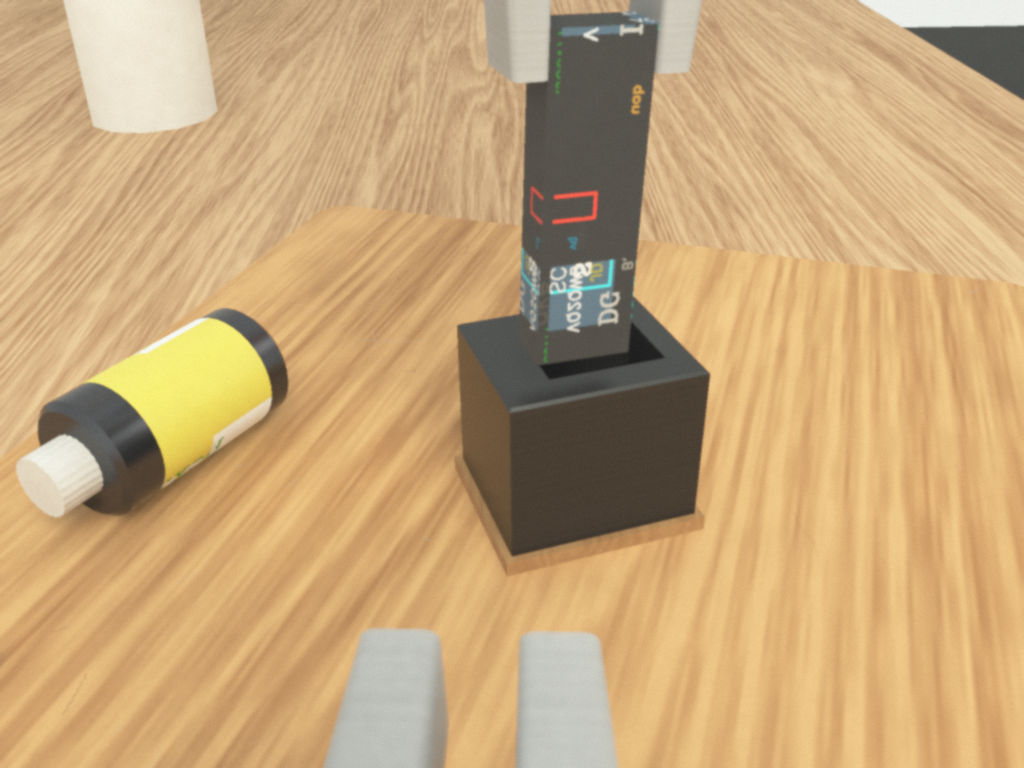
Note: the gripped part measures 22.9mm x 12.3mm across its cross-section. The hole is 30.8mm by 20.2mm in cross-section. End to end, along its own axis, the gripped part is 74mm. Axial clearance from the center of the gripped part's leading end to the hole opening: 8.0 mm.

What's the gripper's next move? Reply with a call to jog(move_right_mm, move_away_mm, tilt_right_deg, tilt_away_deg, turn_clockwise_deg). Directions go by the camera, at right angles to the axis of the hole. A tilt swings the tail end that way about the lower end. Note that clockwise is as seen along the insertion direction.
jog(4.8, 12.9, -2, -1, 0)
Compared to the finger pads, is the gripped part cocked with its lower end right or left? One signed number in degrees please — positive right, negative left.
0.0
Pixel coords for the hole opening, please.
[592, 349]
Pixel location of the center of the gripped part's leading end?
[572, 346]
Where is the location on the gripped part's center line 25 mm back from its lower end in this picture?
[578, 248]
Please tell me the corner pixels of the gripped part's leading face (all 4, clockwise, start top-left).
[518, 340], [607, 328], [628, 351], [536, 365]
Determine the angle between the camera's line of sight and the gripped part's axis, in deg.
61.2
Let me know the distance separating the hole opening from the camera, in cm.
24.6 cm
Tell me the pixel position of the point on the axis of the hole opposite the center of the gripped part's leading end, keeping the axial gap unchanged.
[593, 321]
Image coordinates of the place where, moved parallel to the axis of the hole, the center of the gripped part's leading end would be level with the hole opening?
[572, 375]
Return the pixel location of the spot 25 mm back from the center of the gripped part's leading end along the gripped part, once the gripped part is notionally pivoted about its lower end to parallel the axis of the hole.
[575, 248]
